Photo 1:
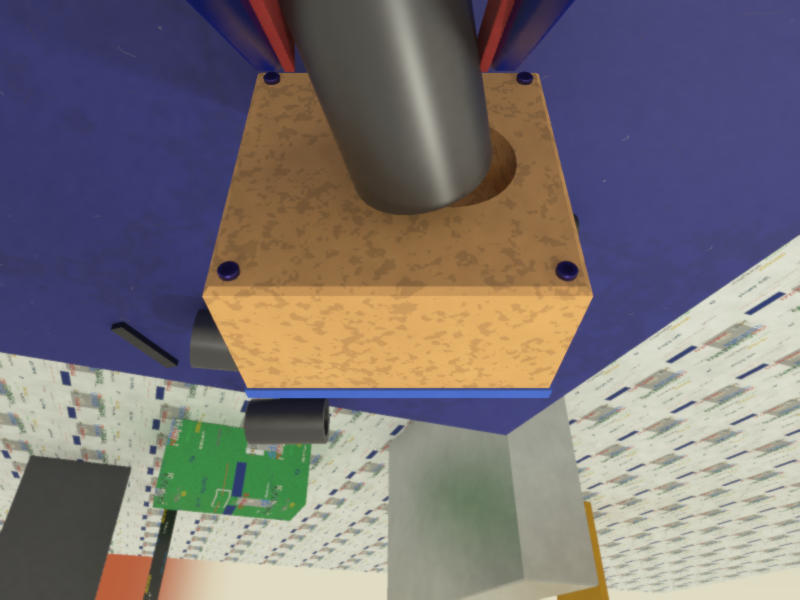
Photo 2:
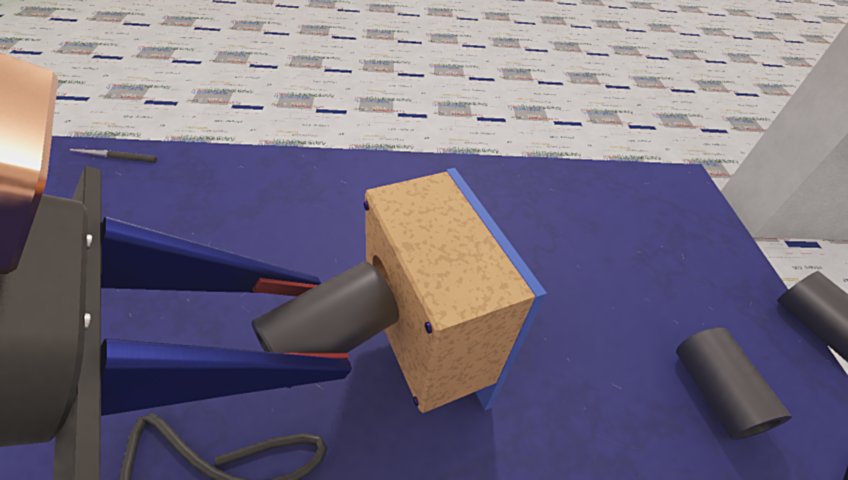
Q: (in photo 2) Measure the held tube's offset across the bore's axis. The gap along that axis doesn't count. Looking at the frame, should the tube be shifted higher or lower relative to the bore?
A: Higher

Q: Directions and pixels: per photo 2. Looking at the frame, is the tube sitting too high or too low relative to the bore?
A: Too low

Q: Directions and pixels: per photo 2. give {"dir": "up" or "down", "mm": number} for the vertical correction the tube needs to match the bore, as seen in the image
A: {"dir": "up", "mm": 1.9}

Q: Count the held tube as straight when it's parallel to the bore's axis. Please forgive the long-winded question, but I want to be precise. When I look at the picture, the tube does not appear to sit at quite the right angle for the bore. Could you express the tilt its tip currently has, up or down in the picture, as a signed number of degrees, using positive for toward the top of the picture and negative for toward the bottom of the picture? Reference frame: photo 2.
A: +12°

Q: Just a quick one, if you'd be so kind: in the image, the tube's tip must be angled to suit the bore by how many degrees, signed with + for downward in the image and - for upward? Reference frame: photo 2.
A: +12°

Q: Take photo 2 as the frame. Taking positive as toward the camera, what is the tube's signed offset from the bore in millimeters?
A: +11.3 mm

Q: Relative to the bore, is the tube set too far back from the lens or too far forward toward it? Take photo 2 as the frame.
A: Too far forward toward the lens, 11.3 mm.

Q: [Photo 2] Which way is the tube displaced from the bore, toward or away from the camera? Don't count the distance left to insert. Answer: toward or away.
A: toward

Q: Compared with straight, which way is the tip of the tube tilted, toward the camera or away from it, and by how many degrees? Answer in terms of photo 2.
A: Away from the camera, 7°

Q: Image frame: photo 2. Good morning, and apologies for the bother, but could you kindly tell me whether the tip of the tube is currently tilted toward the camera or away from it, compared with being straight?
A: Away
